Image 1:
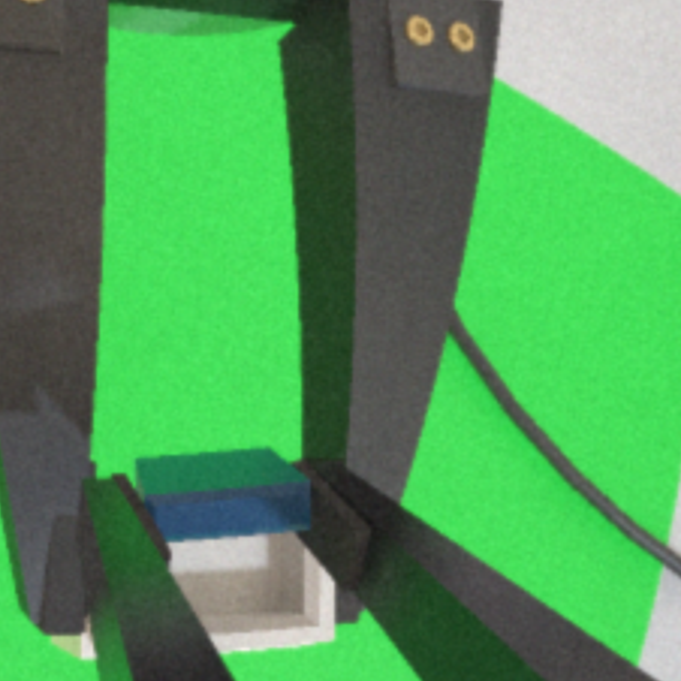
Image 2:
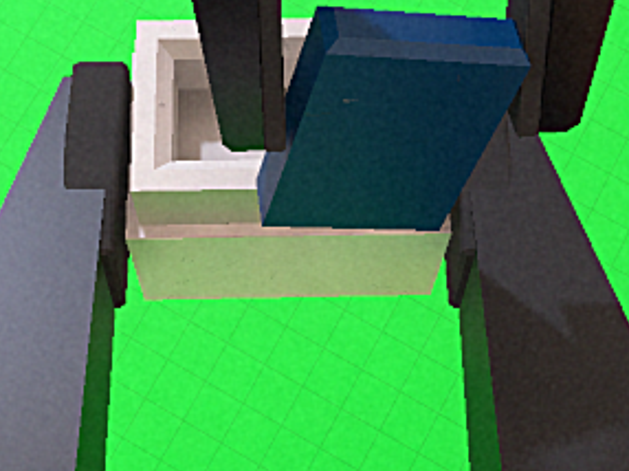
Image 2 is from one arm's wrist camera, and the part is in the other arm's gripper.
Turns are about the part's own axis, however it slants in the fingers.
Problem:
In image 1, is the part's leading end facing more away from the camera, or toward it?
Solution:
away
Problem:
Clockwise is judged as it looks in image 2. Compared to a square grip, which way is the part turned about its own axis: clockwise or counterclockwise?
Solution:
counterclockwise
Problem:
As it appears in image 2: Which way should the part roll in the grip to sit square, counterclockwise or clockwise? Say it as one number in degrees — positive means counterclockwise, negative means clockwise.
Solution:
-3
